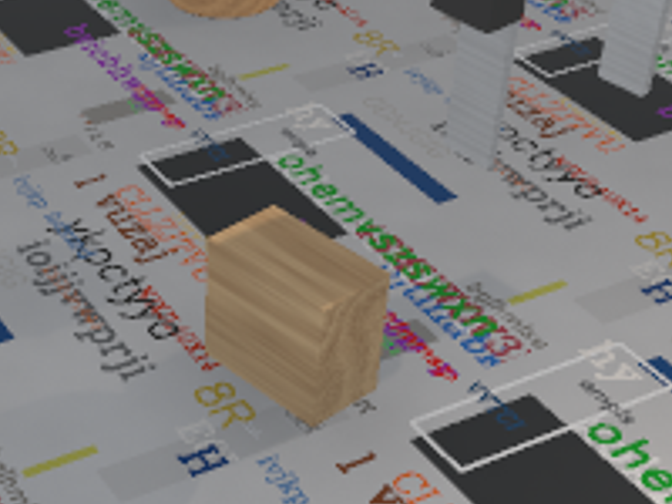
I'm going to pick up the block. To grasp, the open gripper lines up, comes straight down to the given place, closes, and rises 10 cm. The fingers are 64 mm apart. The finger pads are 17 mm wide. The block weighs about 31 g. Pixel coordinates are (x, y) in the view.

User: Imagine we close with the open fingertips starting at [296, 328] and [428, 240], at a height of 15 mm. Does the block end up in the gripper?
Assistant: No.
